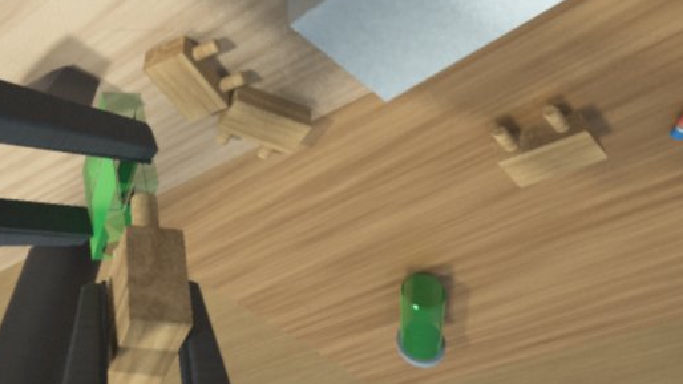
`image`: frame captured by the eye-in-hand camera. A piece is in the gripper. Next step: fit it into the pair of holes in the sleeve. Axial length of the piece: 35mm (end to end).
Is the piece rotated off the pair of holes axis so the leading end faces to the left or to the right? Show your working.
Leading end at (134, 225)
30 mm back along its center line: (139, 343)
If it were straight, that would be at (154, 343)
The difference has a component of 14.4 px to the left
At about 4.58 px/mm, that's 14.4 / 4.58 = 3.1 mm
Its rear end leans asin(3.1 / 30) = 6° that way, so its leading end points to the right
=> right
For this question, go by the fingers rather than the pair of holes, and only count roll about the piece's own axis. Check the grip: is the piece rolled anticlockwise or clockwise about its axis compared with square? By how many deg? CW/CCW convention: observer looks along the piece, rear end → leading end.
clockwise, 12 deg
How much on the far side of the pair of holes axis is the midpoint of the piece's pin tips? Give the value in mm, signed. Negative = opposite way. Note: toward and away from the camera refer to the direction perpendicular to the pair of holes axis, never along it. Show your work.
Leading end at (134, 225), pair of holes at (124, 223)
Gap along the axis ≈ 0.5 mm
Pushed straight in, it lands at (133, 223)
Its miss has a component of 1.6 px further from the camera
Scale that way ≈ 2.21 px/mm
Offset = 1.6 / 2.21 = 0.7 mm
=> 0.7
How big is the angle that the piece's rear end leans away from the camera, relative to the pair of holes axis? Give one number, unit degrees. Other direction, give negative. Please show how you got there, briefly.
Leading end at (134, 225)
30 mm back along its center line: (139, 343)
If it were straight, that would be at (154, 343)
The difference has a component of 2.1 px nearer to the camera
At about 1.99 px/mm, that's 2.1 / 1.99 = 1.1 mm
Its rear end leans asin(1.1 / 30) = 2° that way, so its leading end points further from the camera
=> -2
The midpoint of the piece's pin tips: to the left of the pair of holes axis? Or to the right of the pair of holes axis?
right
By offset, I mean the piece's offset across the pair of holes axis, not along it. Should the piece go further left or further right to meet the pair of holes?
left
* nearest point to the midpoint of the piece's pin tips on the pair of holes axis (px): (124, 225)
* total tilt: 6 deg
